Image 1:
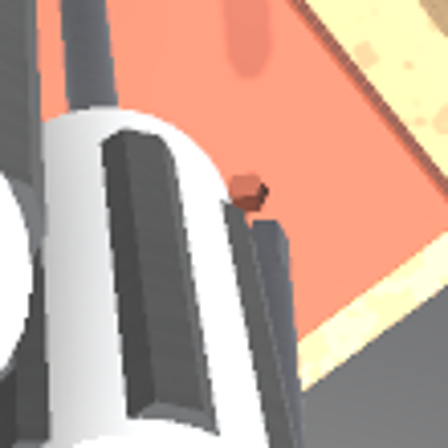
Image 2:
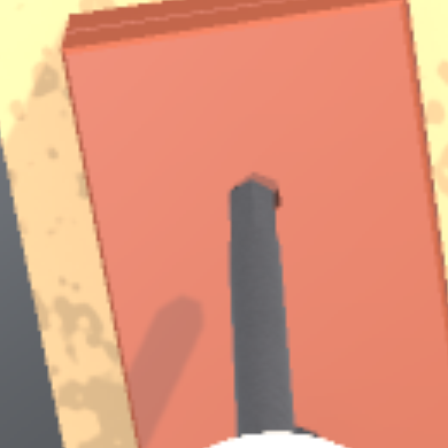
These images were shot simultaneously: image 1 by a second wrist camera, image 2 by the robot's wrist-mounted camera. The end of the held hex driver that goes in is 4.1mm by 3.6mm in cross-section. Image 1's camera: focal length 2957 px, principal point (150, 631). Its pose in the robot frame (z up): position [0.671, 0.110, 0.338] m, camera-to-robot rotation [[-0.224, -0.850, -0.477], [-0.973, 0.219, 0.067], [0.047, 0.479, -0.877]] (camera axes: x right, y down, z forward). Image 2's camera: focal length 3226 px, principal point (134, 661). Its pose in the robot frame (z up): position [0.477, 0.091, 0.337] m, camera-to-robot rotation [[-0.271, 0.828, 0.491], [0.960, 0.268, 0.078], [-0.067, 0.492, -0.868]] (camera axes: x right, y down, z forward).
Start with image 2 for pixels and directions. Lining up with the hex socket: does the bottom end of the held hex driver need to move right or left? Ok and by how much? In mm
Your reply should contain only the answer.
right, 0.4 mm

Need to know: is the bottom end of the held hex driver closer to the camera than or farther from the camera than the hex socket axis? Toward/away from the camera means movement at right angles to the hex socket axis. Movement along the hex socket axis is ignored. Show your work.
Image 2: tip at (251, 201), hex socket at (257, 196)
Image 1: tip at (265, 237), hex socket at (246, 193)
Let g be the gap along the axis, d the offset away from image 2's camera, and s the offset to the right in image 2
s ≈ -0.4 mm
In image 2 it looks 0.5 mm out along the axis: 0.36 g + 0.93 d = 0.5
In image 1 it looks 4.1 mm out along the axis: 0.35 g - 0.91 d + 0.2 s = 4.1
Solving: g = 6.6 mm, d = -2.0 mm
Answer: closer

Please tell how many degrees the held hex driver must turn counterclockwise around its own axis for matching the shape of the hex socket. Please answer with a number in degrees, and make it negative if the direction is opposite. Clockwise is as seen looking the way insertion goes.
8

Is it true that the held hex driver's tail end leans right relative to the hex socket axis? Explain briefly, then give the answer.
Tip at (251, 201)
30 mm back along its center line: (261, 355)
If it were straight, that would be at (237, 352)
The difference has a component of 24.2 px right
At about 13.61 px/mm, that's 24.2 / 13.61 = 1.8 mm
Its tail end leans asin(1.8 / 30) = 3° that way, so its tip points left
Answer: yes

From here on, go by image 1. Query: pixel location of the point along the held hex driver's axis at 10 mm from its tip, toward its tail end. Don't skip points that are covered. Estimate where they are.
(268, 281)

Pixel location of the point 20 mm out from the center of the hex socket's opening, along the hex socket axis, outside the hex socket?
(263, 275)

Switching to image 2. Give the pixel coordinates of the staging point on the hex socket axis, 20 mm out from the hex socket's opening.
(248, 290)

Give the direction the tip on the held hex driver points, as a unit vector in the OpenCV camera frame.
[0.01, -0.50, 0.87]

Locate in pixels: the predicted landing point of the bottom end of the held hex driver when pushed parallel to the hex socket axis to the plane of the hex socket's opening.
(254, 172)

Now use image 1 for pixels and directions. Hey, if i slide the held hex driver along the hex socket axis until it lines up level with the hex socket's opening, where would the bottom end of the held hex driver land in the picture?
(259, 211)

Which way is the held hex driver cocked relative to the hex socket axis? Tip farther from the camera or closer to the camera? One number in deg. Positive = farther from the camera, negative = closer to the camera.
-1

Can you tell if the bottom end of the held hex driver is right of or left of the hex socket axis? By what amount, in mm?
right, 0.9 mm
